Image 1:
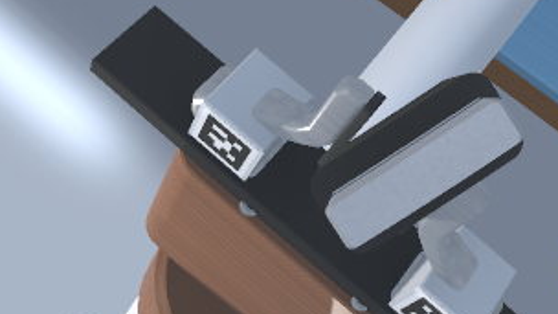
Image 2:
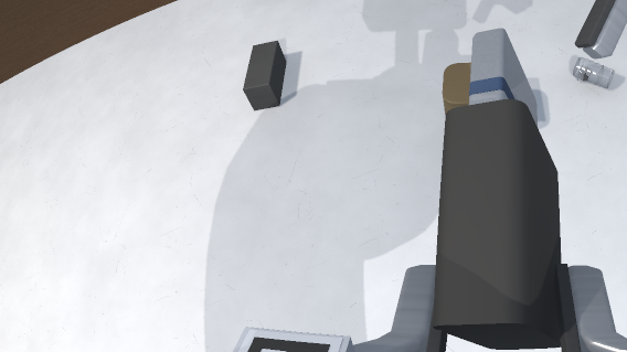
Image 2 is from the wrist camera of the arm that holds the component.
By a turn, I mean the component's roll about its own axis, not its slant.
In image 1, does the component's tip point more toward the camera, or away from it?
toward
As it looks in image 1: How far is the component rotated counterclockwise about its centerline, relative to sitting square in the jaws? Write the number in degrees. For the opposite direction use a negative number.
-17
